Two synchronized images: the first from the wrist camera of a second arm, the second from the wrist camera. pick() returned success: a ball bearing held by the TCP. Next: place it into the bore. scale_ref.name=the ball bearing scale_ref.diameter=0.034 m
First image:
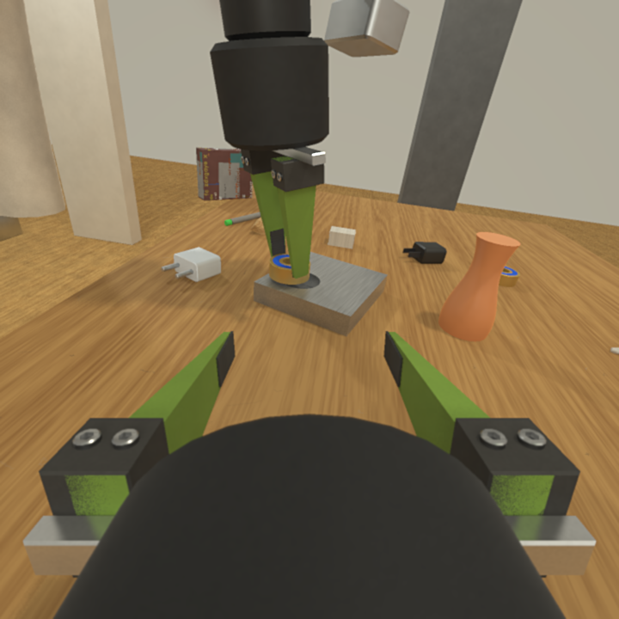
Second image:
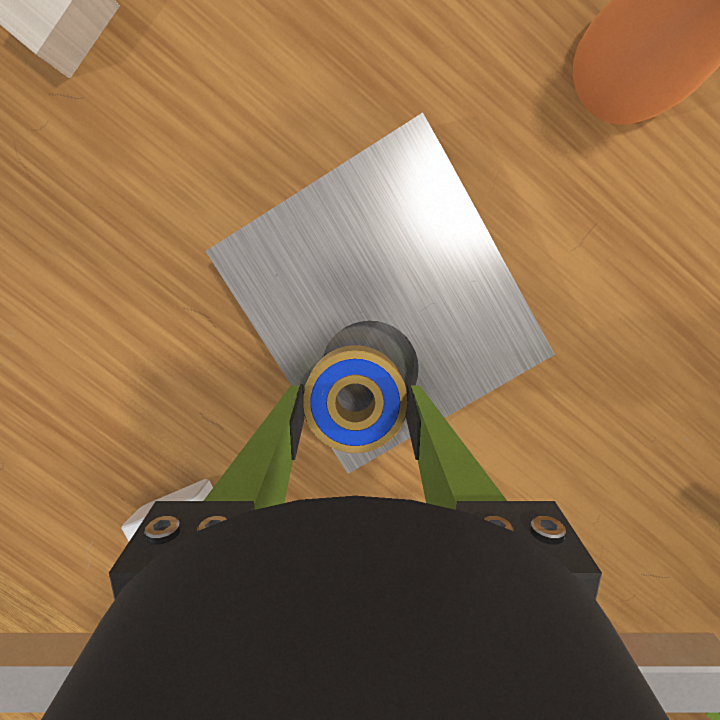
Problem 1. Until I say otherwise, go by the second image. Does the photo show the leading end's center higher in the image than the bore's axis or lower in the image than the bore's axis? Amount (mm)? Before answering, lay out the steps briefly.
Leading end at (355, 393), bore at (369, 369)
Gap along the axis ≈ 2.6 mm
Pushed straight in, it lands at (355, 391)
Its miss has a component of 22.4 px down in the image
Scale that way ≈ 2.78 px/mm
Offset = 22.4 / 2.78 = 8.1 mm
So: 8.1 mm lower
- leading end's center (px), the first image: (289, 275)
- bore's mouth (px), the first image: (300, 279)
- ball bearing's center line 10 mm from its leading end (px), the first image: (290, 264)
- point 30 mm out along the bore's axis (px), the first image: (303, 245)
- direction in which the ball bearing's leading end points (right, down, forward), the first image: [-0.10, 0.86, 0.51]
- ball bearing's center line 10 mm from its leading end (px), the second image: (355, 400)
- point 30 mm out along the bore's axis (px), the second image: (372, 388)
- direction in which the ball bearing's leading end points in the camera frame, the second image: [0.00, -0.16, 0.99]
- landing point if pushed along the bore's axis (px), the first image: (288, 278)

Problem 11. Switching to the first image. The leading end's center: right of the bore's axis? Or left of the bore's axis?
left

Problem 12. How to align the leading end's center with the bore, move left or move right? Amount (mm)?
9.5 mm right
